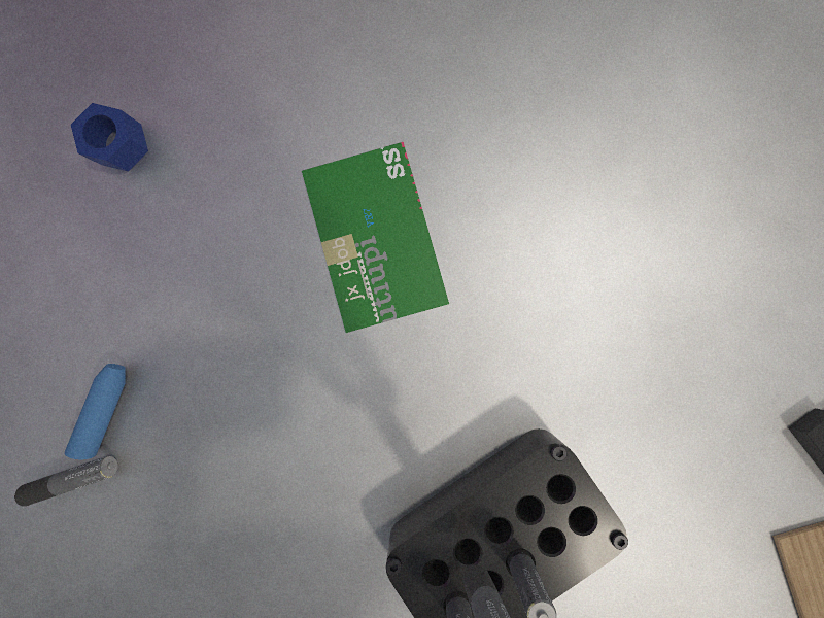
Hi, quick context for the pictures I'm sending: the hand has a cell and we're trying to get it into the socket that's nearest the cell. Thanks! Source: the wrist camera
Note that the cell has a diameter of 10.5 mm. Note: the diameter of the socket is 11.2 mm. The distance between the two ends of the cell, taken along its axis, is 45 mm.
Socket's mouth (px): [467, 552]
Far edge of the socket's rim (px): [470, 565]
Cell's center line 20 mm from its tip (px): [488, 608]
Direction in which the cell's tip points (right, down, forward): [-0.03, 0.23, 0.97]
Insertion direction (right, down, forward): [0.02, 0.03, 1.00]
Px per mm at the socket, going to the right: 2.3
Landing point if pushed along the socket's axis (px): [470, 550]
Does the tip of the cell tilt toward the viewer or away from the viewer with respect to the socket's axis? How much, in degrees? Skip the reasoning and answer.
Away, 11°
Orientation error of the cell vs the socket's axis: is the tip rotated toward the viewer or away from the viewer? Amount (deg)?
Away, 11°
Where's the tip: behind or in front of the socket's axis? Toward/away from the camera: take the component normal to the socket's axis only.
In front
